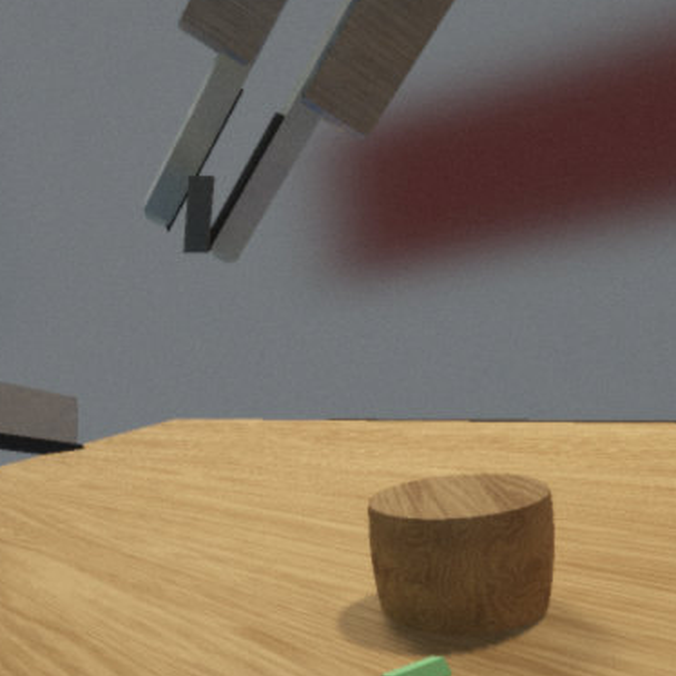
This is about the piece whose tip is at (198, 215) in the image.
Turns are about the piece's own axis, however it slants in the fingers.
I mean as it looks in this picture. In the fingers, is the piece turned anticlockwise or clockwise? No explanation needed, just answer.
Anticlockwise
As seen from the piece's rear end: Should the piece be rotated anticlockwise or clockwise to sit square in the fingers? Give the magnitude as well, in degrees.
Anticlockwise, 25.5°
